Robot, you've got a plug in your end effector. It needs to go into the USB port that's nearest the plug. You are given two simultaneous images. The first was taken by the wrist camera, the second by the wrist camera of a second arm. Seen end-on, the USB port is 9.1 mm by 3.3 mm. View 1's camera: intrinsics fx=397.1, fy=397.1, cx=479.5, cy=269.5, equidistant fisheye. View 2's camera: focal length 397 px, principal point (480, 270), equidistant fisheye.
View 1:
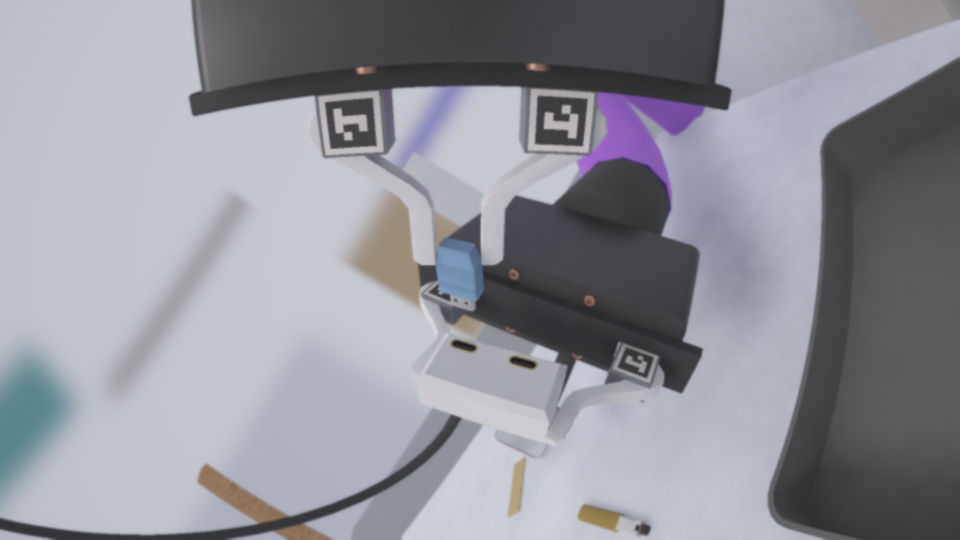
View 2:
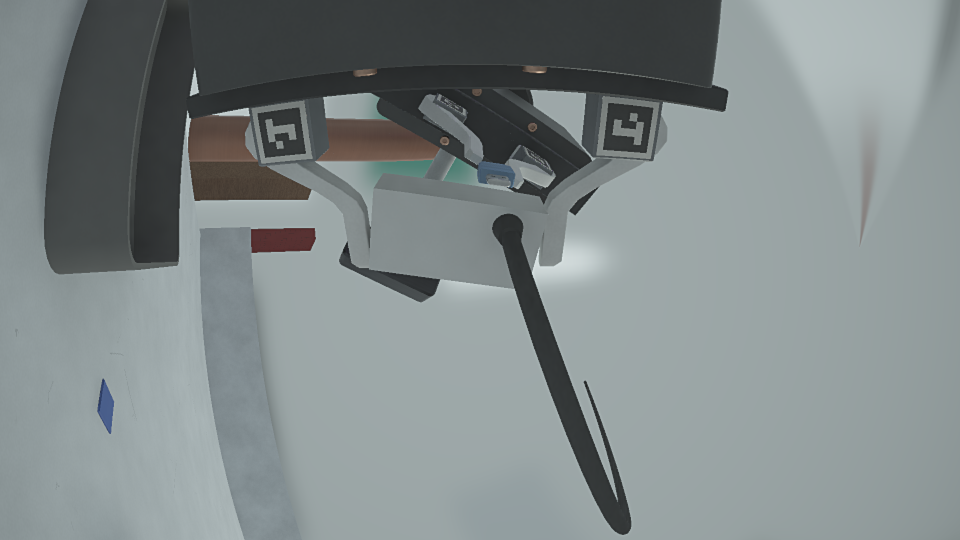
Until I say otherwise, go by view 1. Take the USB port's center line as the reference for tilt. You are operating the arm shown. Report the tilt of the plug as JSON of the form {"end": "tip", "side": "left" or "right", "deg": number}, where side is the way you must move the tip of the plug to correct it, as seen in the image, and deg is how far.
{"end": "tip", "side": "left", "deg": 2}
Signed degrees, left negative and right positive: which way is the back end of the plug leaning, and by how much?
-2°
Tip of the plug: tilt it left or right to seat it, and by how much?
Left by 2°
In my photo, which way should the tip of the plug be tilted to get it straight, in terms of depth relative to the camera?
Toward the camera
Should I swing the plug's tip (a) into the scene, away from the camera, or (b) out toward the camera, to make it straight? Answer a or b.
b
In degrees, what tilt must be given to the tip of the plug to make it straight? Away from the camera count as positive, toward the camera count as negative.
-4°
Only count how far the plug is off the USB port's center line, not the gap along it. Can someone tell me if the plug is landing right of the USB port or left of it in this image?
It's landing right of it.
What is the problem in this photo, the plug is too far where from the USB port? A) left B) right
B
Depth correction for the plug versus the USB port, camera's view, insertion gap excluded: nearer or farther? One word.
nearer
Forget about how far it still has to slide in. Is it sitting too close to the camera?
No
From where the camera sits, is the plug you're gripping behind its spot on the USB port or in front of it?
Behind
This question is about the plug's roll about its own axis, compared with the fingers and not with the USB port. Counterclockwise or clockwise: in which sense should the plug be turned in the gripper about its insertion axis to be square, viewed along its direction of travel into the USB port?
Counterclockwise
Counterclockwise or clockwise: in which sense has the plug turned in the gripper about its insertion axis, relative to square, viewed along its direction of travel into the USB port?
Clockwise
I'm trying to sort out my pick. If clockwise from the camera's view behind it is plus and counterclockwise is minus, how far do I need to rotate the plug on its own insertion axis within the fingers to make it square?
-24°
